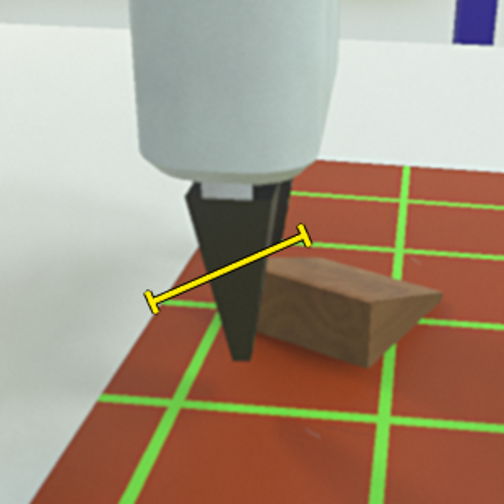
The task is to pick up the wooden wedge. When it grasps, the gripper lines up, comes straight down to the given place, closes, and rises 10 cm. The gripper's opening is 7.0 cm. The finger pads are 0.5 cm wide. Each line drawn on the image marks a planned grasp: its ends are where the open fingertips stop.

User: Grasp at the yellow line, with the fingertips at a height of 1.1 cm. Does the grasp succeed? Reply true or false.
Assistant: false
